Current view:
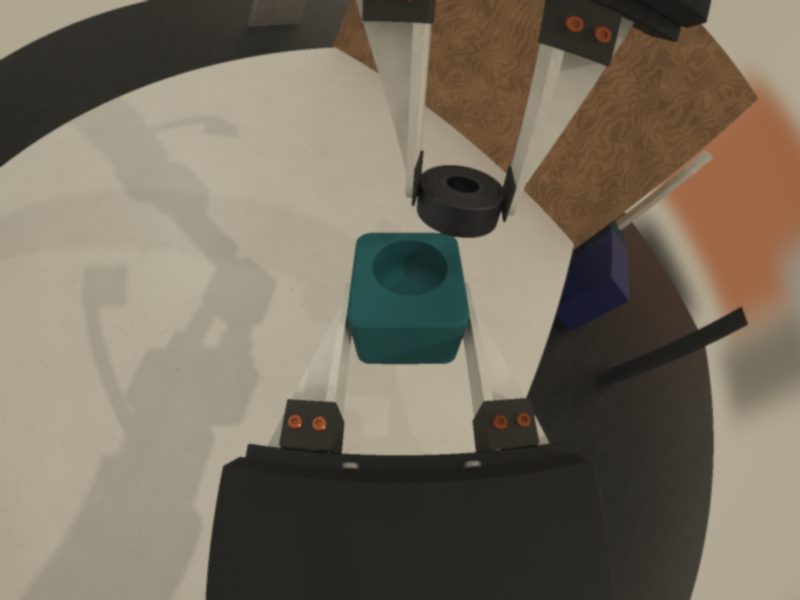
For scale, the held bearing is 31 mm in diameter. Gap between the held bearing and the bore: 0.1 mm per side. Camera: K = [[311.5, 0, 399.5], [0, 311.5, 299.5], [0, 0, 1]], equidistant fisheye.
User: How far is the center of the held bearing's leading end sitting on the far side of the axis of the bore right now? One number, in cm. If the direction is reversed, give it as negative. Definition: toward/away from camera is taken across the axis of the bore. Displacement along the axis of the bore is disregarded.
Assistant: 0.75
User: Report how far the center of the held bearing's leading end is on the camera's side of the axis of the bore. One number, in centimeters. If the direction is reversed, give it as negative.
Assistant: -0.75
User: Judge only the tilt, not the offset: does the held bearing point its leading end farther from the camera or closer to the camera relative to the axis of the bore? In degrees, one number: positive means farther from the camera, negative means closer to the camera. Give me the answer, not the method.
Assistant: -3
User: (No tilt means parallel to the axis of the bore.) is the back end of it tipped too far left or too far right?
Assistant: right
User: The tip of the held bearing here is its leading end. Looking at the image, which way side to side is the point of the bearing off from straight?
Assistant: Left
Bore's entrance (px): (410, 265)
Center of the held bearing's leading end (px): (457, 211)
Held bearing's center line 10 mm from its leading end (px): (462, 189)
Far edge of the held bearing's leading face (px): (457, 191)
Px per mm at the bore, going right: 2.4
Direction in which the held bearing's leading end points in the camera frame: [-0.04, 0.63, 0.78]
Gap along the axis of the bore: 2.46 cm
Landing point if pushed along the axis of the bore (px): (450, 257)
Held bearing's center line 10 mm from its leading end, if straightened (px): (461, 189)
